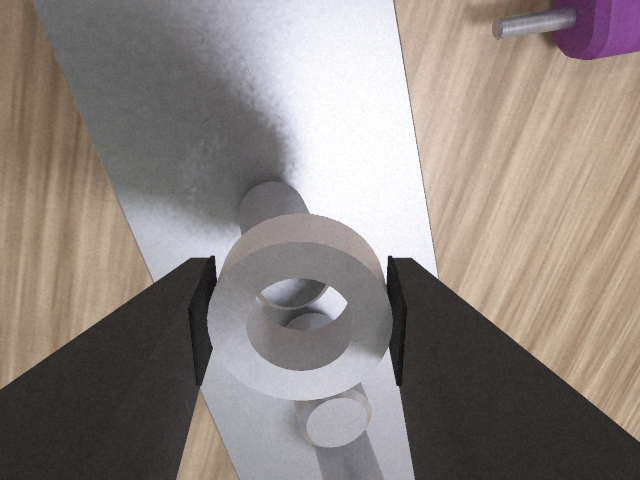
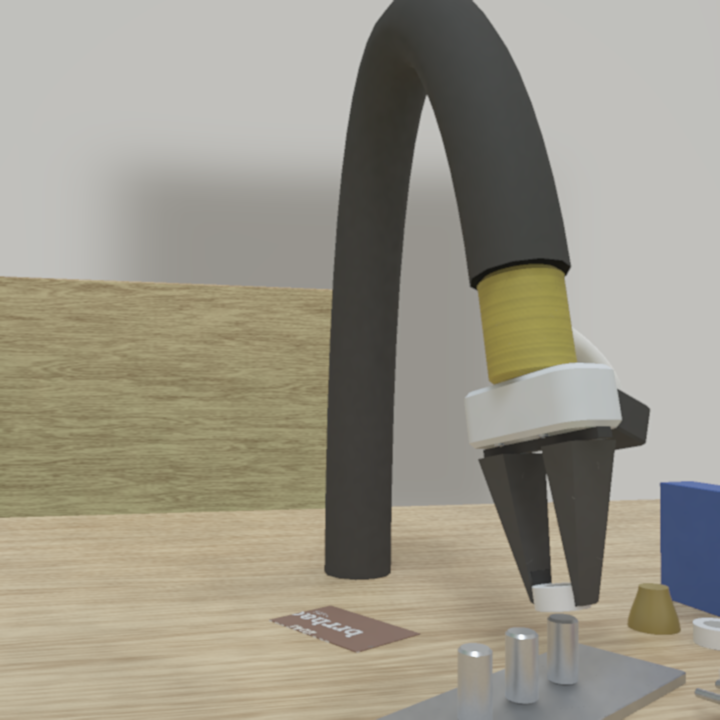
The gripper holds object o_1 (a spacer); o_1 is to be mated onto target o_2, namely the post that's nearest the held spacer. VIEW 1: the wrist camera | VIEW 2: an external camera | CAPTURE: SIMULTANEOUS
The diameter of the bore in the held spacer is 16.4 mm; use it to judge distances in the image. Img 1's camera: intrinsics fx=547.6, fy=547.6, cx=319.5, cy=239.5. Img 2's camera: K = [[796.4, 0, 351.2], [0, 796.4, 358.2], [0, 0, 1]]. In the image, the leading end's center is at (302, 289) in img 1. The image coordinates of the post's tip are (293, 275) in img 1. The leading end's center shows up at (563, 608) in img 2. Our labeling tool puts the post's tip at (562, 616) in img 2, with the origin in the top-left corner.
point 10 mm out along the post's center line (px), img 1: (302, 304)
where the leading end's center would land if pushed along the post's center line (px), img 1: (298, 277)
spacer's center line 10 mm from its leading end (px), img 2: (560, 588)
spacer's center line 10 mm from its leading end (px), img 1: (300, 320)
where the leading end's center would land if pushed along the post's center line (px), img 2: (563, 617)
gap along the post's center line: 4 mm
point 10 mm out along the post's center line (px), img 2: (562, 597)
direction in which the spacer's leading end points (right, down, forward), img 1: [0.00, -0.40, 0.92]
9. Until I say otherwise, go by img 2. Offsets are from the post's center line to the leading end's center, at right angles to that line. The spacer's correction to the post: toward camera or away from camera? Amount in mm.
Away from camera, 1 mm.
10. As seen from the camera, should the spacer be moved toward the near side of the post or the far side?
far
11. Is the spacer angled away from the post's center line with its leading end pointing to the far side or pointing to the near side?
near side
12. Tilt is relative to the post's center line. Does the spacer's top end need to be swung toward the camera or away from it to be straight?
The top end needs to be swung toward the camera.
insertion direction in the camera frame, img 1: [-0.20, -0.40, 0.90]
